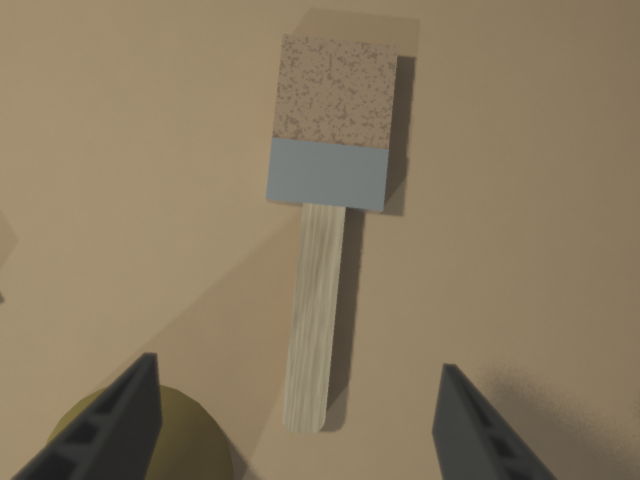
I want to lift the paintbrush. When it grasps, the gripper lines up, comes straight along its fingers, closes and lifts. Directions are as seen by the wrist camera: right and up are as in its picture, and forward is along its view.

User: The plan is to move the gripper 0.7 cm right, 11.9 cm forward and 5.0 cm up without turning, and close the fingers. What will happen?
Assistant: It's held firmly, and lifts cleanly.
